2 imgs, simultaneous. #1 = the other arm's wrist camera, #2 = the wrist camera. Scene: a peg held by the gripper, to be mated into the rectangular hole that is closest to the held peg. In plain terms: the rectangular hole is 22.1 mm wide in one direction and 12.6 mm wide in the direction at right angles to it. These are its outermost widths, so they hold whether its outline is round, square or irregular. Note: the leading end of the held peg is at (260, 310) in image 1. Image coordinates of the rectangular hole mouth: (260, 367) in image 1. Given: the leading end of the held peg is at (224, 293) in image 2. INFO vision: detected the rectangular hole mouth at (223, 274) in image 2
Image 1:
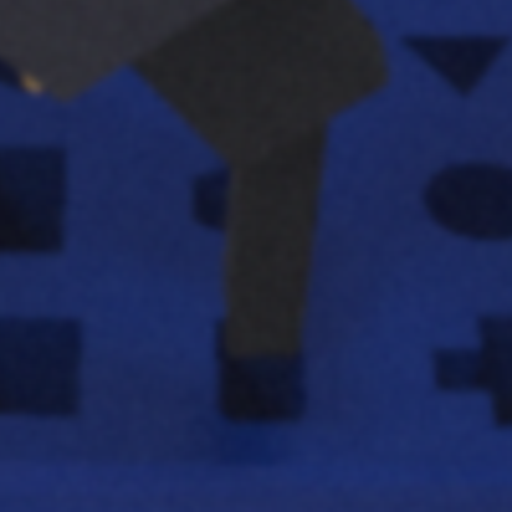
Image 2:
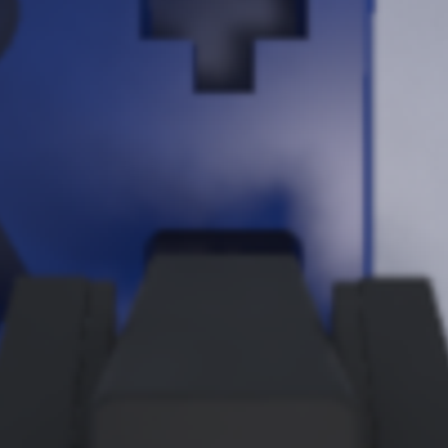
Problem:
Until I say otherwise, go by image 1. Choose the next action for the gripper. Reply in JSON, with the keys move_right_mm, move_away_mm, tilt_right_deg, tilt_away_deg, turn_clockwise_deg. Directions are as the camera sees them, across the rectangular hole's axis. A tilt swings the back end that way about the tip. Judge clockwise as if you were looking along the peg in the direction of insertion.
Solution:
{"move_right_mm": 0.8, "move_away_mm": 0.1, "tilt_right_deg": 0, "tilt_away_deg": 0, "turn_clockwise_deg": 0}
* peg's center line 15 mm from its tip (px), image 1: (269, 228)
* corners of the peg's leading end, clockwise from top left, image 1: (226, 265), (289, 266), (296, 356), (230, 356)
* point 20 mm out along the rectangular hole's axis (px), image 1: (271, 263)
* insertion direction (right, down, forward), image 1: [0.05, 0.65, 0.76]
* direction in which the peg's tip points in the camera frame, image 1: [0.05, 0.65, 0.76]
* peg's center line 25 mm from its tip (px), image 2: (224, 327)
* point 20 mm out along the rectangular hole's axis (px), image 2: (224, 297)
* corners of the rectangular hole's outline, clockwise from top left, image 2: (143, 228), (304, 228), (304, 319), (143, 319)
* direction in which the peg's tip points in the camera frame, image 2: [0.00, -0.07, 1.00]
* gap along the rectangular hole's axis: 0.0113 m
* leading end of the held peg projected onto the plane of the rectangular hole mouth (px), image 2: (223, 280)
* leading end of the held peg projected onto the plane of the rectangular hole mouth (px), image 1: (254, 367)

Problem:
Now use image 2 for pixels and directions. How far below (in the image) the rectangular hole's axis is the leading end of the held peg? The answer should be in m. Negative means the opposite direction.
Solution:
0.0008
